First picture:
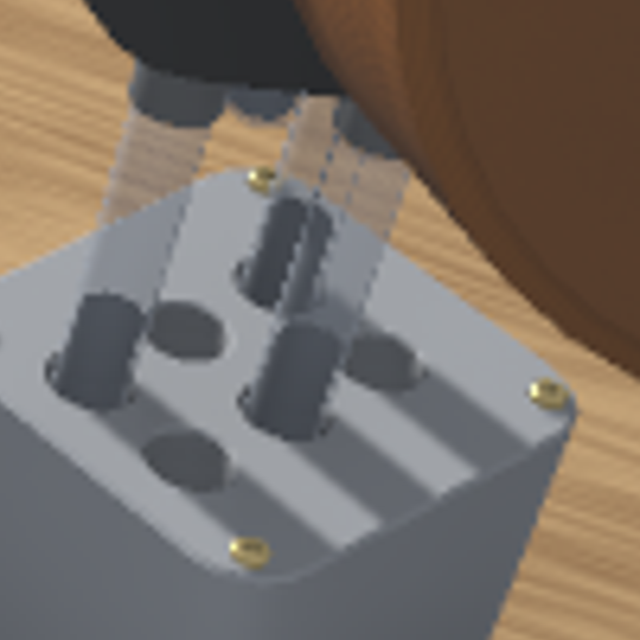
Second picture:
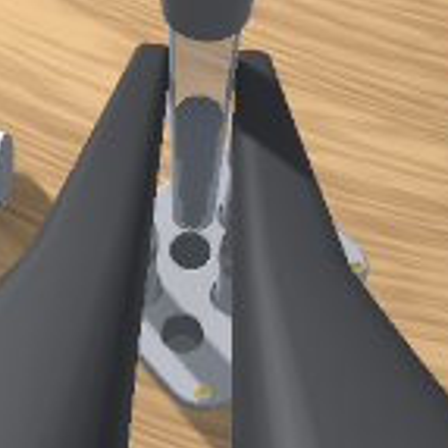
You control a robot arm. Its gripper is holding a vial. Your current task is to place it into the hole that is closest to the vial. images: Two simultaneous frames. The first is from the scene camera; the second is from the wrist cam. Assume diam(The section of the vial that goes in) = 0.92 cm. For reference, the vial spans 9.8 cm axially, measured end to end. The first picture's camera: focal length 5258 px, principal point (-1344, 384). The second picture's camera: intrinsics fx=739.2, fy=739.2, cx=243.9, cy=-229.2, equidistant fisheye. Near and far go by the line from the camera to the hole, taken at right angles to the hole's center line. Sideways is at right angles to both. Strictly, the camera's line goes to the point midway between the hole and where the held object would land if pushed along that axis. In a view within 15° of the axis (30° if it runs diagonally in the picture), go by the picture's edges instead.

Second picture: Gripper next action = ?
It's lined up and straight, so guide it straight in.
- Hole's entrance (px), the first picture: (187, 331)
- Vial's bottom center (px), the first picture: (258, 106)
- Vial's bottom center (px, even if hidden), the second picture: (193, 213)
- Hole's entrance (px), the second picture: (191, 250)
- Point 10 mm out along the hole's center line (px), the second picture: (191, 241)
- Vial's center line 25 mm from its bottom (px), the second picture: (195, 177)
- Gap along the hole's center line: 36.0 mm
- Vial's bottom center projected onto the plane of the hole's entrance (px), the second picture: (191, 251)
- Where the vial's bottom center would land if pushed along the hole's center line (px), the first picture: (187, 331)
